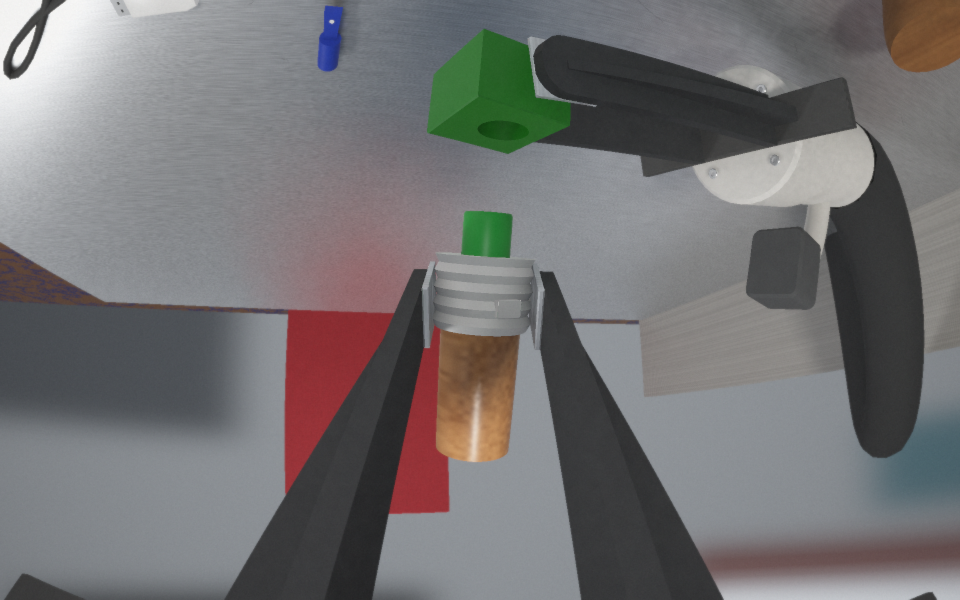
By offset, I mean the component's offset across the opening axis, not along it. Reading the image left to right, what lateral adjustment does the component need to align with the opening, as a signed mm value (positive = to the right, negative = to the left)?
+2.5 mm

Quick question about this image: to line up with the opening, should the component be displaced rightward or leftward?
It should be displaced rightward.

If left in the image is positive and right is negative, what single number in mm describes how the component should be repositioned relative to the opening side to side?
-2.5 mm

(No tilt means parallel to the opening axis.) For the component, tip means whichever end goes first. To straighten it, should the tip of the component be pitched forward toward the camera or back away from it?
The tip should be pitched back away from the camera.

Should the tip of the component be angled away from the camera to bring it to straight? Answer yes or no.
yes

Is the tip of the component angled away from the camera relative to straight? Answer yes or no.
no

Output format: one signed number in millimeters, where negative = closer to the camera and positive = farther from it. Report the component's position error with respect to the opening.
9.6
